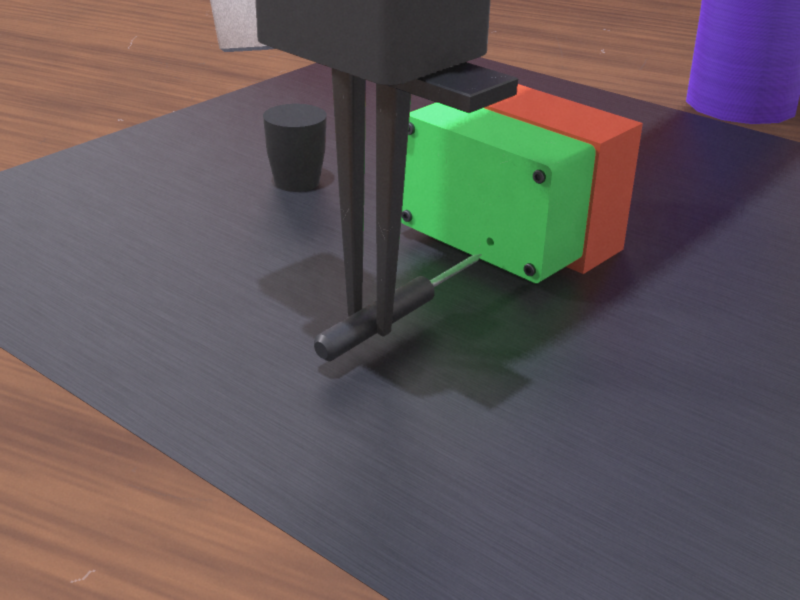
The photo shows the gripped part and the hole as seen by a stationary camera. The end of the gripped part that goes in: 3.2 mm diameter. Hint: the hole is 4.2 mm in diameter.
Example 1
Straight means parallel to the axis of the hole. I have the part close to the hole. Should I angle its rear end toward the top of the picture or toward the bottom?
Top

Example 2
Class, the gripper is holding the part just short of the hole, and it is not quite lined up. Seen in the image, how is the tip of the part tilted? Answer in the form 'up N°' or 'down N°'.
up 2°

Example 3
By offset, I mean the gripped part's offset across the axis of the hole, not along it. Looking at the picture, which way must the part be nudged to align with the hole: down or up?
Up

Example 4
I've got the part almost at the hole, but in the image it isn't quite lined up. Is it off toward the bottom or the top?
bottom

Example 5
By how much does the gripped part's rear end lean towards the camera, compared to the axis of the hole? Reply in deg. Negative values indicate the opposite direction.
1

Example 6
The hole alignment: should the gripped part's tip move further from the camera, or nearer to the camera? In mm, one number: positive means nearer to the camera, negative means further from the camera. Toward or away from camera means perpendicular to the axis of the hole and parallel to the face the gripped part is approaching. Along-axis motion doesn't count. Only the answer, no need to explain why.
2.6

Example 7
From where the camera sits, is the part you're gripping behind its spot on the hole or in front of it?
Behind
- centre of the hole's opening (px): [490, 242]
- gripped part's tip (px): [481, 254]
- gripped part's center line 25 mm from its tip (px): [445, 275]
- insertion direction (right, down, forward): [0.68, -0.37, 0.63]
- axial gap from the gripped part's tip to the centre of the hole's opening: 5.5 mm
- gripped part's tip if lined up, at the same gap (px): [482, 246]
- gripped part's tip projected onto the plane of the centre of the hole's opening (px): [489, 249]
